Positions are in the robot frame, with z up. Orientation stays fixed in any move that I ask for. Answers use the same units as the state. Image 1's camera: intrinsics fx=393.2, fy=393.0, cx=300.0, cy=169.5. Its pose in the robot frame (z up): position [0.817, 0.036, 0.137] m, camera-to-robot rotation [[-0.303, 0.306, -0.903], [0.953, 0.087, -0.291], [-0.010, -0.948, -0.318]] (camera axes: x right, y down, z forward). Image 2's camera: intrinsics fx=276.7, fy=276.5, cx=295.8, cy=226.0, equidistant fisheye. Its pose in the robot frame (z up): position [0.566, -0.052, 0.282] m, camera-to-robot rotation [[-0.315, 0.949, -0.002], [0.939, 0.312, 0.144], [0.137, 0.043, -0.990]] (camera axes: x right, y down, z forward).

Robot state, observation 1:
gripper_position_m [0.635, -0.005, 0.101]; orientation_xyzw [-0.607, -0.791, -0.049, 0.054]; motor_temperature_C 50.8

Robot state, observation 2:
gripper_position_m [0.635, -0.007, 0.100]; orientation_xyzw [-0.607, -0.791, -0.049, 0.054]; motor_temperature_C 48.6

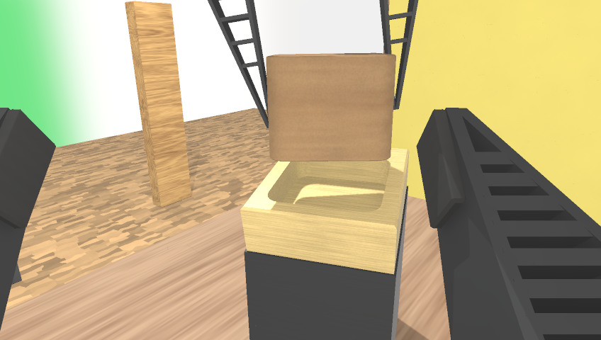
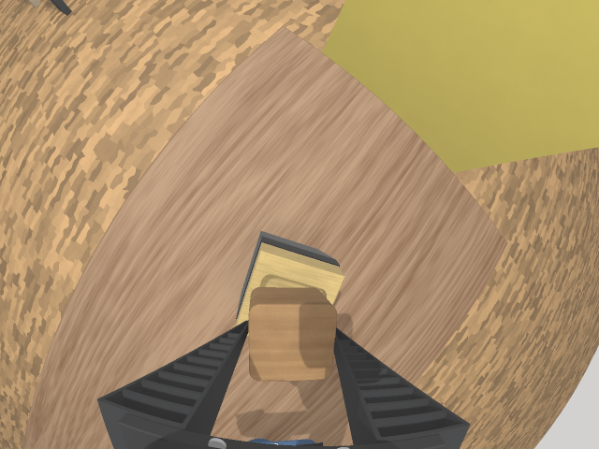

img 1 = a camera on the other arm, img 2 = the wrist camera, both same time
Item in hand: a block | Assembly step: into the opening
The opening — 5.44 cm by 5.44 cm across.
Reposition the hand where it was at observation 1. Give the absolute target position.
[0.635, -0.005, 0.101]
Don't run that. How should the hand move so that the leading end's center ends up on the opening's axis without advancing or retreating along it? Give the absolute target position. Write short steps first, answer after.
Now at [0.635, -0.007, 0.100]
Move by [0.000, 0.002, 0.000]
x: 0.635 + 0.000 = 0.635
y: -0.007 + 0.002 = -0.005
z: 0.100 + 0.000 = 0.100
=> [0.635, -0.005, 0.100]
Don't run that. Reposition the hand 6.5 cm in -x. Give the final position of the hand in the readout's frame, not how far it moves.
[0.570, -0.007, 0.100]
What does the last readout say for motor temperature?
48.6 C
